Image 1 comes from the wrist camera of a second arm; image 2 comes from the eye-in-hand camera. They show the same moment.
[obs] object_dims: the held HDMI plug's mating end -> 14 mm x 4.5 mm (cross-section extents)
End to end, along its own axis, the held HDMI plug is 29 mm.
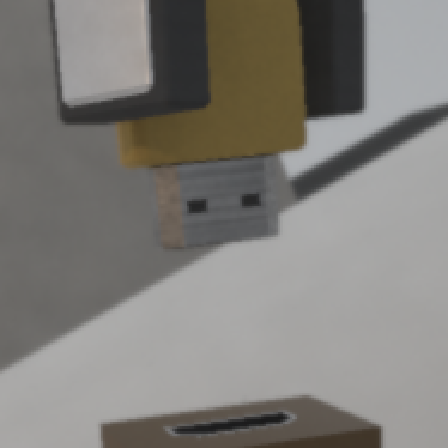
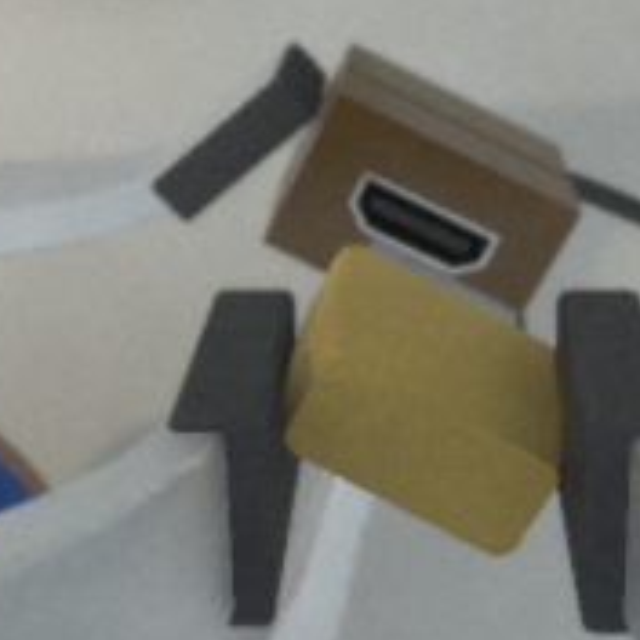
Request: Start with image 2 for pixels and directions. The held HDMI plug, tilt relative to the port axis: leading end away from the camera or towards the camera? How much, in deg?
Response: away, 1°
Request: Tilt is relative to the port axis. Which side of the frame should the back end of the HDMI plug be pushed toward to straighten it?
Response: Right
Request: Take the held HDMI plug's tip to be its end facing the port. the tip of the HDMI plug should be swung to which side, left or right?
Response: left
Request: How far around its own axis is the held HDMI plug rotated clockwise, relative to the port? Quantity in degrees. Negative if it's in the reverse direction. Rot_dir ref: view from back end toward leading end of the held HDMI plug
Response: +1
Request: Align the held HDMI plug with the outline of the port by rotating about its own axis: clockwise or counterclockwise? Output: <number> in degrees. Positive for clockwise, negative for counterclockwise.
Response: -1
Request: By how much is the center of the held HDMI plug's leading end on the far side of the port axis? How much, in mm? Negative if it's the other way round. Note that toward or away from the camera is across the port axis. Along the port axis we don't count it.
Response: -1.7
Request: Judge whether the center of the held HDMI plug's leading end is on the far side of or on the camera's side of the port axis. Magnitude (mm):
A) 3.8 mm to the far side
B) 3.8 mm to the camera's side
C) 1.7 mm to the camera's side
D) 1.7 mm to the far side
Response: C
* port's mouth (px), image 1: x=234, y=424
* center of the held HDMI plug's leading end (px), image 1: x=220, y=242
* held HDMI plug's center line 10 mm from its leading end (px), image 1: x=212, y=150
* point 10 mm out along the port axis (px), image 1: x=230, y=339
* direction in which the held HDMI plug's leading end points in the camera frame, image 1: [0.10, 0.96, 0.25]
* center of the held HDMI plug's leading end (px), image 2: x=432, y=294
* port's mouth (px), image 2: x=420, y=228
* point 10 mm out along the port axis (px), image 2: x=419, y=265
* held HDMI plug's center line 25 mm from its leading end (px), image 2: x=422, y=432
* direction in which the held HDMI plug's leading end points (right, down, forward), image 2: [0.10, -0.27, 0.96]
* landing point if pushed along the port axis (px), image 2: x=430, y=213
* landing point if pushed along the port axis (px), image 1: x=229, y=420
